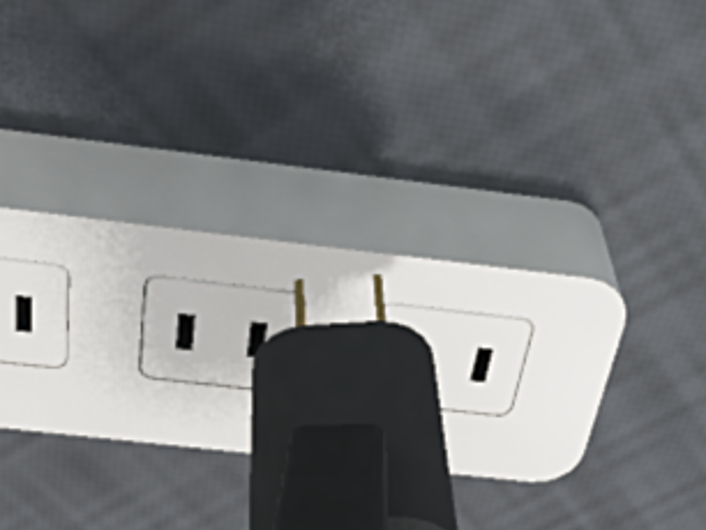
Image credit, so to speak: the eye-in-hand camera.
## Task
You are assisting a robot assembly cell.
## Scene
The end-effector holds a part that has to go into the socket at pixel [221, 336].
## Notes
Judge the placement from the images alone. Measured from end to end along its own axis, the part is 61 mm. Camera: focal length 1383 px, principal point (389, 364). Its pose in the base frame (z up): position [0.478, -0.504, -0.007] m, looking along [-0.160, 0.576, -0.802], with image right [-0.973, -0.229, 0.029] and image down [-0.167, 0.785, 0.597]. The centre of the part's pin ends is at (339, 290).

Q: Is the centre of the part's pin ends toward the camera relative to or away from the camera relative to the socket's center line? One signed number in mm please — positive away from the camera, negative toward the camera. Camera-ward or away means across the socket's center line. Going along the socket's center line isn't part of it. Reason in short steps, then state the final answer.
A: Tip at (339, 290), socket at (221, 336)
Gap along the axis ≈ 12.0 mm
Pushed straight in, it lands at (339, 252)
Its miss has a component of 91.8 px toward the camera
Scale that way ≈ 4.77 px/mm
Offset = 91.8 / 4.77 = 19.2 mm
So: -19.2
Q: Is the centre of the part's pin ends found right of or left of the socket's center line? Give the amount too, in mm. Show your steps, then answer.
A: Tip at (339, 290), socket at (221, 336)
Gap along the axis ≈ 12.0 mm
Pushed straight in, it lands at (339, 252)
Its miss has a component of 112.3 px right
Scale that way ≈ 5.77 px/mm
Offset = 112.3 / 5.77 = 19.5 mm
So: right, 19.5 mm
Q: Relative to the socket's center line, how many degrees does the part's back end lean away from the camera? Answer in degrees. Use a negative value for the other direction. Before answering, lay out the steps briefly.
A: Tip at (339, 290)
30 mm back along its center line: (346, 414)
If it were straight, that would be at (339, 404)
The difference has a component of 9.9 px away from the camera
At about 5.34 px/mm, that's 9.9 / 5.34 = 1.9 mm
Its back end leans asin(1.9 / 30) = 4° that way, so its tip points toward the camera
So: +4
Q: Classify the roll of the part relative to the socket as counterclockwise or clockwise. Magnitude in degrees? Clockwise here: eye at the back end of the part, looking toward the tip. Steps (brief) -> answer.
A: Across its tip, its midline runs from (295, 293) to (382, 288)
Matched to the socket, that would run from (295, 286) to (381, 294)
So it's rolled about 11° counterclockwise
So: counterclockwise, 11 deg
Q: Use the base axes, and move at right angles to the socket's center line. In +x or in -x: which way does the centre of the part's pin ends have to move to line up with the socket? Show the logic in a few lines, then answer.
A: Move right ≈ -19.5 mm, along [-0.99, -0.13, 0.00]
Move away from the camera ≈ 19.2 mm, along [-0.13, 0.99, 0.00]
x: -19.5 × -0.99 + 19.2 × -0.13 = 16.8 mm
So: +x
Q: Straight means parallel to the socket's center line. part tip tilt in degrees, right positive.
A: -2
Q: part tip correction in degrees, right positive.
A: 2
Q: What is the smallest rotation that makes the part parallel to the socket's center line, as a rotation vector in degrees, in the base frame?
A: [3, 3, 0]
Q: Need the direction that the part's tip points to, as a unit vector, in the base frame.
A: [0.05, -0.06, -1.00]
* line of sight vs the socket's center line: 36 deg
